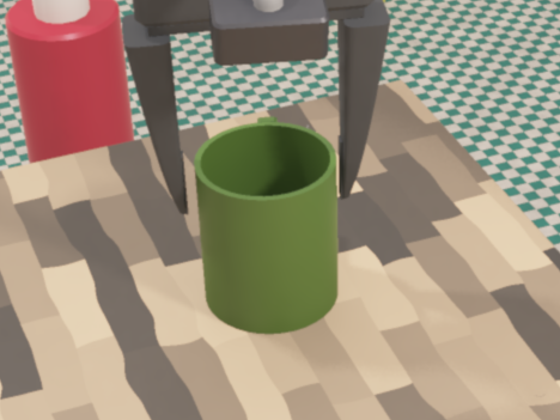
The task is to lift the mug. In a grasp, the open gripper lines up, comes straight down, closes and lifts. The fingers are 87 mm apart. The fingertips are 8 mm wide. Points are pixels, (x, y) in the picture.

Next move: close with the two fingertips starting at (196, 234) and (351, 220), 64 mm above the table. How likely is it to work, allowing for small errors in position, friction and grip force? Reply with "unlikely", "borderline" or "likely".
borderline
